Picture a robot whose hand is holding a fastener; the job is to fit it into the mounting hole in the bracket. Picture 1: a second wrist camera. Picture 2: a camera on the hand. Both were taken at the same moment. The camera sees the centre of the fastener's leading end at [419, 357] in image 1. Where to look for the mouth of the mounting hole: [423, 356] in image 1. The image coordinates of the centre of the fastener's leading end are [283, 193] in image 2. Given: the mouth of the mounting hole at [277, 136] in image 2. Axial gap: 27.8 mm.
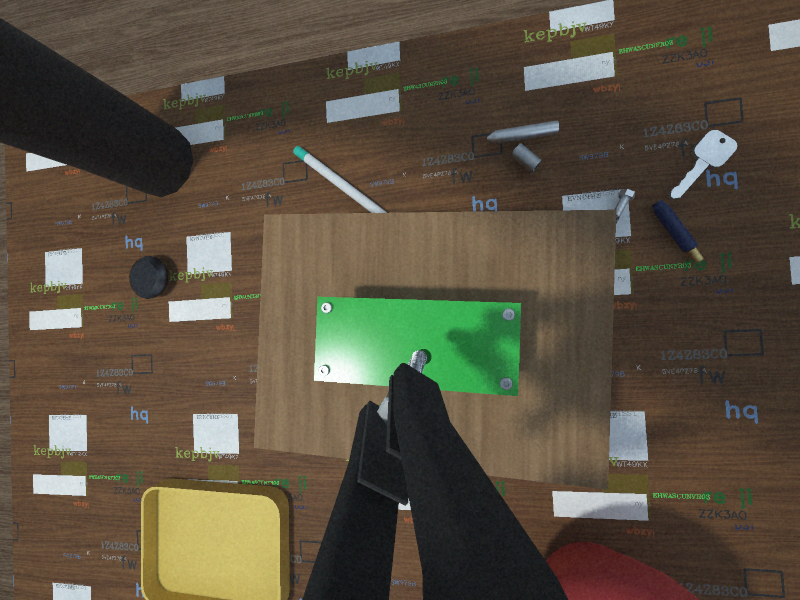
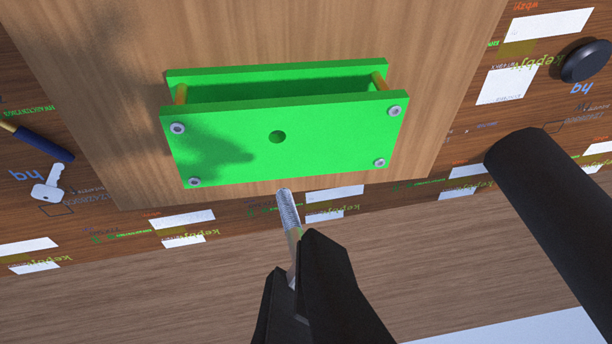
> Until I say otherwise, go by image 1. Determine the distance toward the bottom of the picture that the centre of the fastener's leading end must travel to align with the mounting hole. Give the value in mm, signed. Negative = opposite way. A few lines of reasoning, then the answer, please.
Tip at [419, 357], mounting hole at [423, 356]
Gap along the axis ≈ 27.8 mm
Pushed straight in, it lands at [425, 349]
Its miss has a component of 7.0 px toward the top of the picture
Scale that way ≈ 2.11 px/mm
Offset = 7.0 / 2.11 = 3.3 mm
Answer: 3.3
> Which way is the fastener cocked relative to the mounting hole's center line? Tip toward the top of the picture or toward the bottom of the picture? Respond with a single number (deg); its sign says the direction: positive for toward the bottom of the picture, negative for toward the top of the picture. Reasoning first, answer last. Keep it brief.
Tip at [419, 357]
10 mm back along its center line: [415, 367]
If it were straight, that would be at [416, 360]
The difference has a component of 7.1 px toward the bottom of the picture
At about 2.75 px/mm, that's 7.1 / 2.75 = 2.6 mm
Its rear end leans asin(2.6 / 10) = 15° that way, so its tip points toward the top of the picture
Answer: -15
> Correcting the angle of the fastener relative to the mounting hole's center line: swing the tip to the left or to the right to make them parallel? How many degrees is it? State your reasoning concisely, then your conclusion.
Tip at [419, 357]
10 mm back along its center line: [415, 367]
If it were straight, that would be at [416, 360]
The difference has a component of 1.5 px to the left
At about 2.73 px/mm, that's 1.5 / 2.73 = 0.5 mm
Its rear end leans asin(0.5 / 10) = 3° that way, so its tip points to the right
Answer: left, 3 degrees
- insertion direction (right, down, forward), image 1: [0.17, 0.02, 0.99]
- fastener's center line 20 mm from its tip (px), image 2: [293, 229]
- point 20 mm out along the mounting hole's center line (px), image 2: [283, 171]
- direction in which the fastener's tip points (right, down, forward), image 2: [-0.22, -0.53, 0.82]
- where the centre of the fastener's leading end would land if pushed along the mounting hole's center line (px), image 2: [275, 143]
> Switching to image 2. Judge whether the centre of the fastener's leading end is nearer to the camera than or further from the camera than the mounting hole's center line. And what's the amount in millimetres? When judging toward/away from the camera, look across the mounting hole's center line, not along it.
further, 3.3 mm
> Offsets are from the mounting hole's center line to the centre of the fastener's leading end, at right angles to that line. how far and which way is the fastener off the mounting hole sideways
1.3 mm left
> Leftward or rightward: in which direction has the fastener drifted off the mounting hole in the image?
Leftward
